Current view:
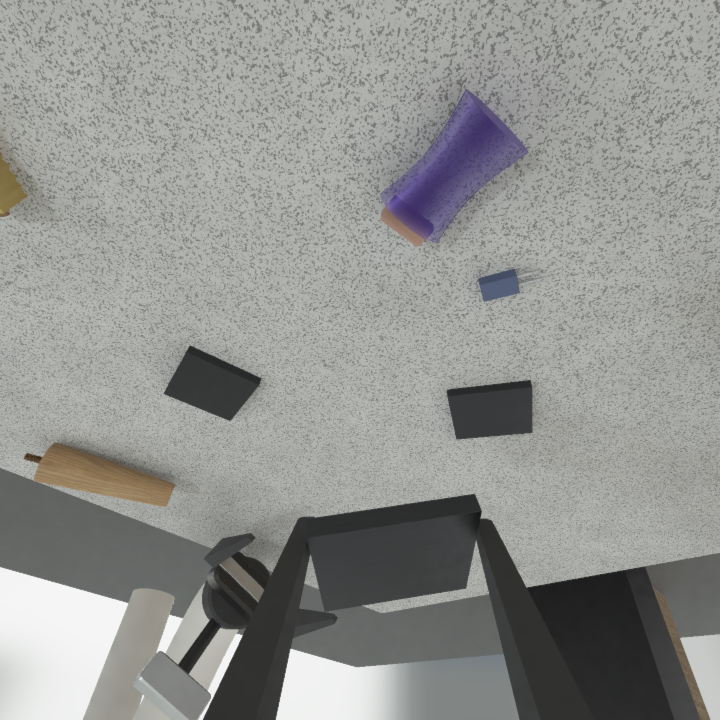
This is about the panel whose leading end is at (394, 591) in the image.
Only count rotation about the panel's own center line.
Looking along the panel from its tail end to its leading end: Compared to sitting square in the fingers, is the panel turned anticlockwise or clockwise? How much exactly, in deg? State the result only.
10.2 degrees anticlockwise
